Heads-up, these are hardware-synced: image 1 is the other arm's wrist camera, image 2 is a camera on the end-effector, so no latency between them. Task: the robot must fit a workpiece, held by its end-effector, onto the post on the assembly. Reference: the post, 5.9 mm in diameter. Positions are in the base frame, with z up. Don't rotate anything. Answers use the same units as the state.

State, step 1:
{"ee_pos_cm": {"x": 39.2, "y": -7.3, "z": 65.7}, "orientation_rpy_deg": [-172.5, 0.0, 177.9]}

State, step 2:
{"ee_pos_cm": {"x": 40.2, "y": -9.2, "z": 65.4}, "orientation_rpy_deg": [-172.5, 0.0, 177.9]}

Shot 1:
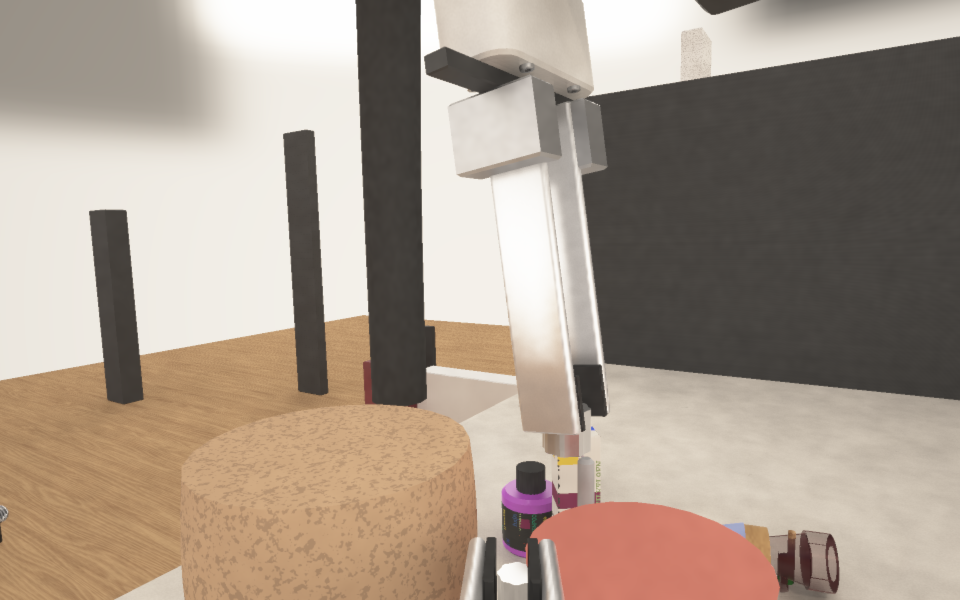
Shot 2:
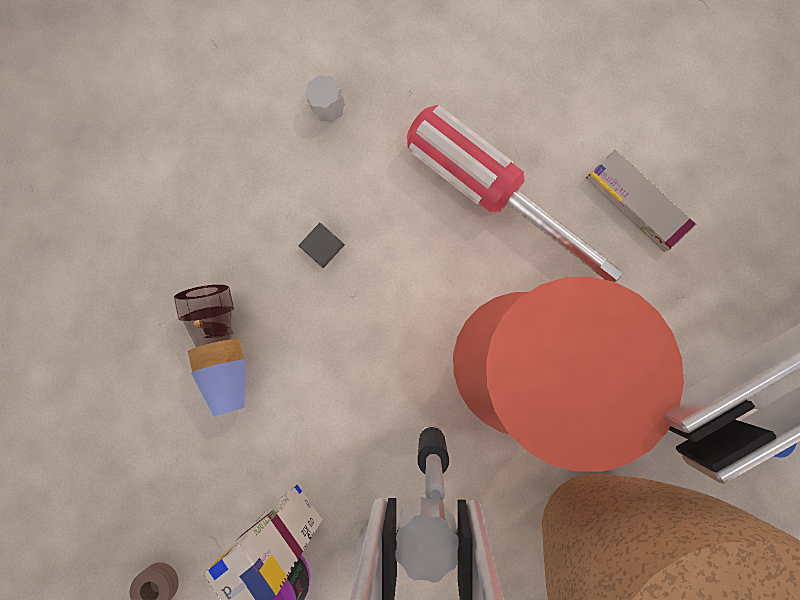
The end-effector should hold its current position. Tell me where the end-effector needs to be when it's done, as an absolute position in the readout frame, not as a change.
{"x": 40.2, "y": -9.2, "z": 65.4}
